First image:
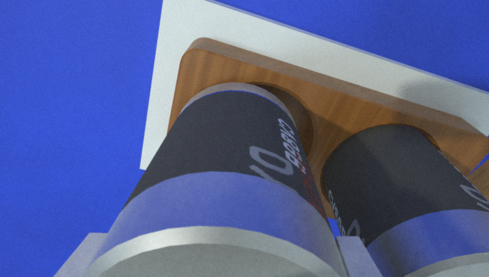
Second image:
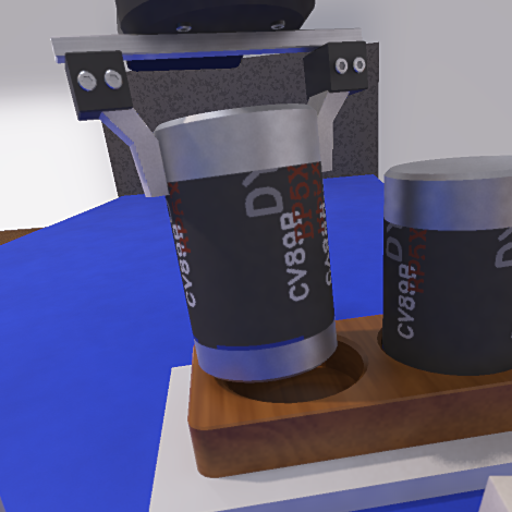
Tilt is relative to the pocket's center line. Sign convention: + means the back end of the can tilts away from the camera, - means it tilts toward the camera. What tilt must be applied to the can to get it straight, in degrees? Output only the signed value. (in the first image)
+5.0

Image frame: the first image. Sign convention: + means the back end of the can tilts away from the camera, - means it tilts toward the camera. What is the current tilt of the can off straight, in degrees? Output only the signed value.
-5.0

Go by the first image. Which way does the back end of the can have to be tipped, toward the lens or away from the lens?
Away from the lens

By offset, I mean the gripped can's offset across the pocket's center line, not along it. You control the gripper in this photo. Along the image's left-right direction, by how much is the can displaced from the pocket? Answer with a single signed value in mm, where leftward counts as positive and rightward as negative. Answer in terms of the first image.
+10.1 mm

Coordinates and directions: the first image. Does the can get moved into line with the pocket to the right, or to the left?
right

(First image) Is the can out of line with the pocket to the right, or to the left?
left

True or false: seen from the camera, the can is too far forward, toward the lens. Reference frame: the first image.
True

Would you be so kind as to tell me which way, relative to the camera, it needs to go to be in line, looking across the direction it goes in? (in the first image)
Away from the camera
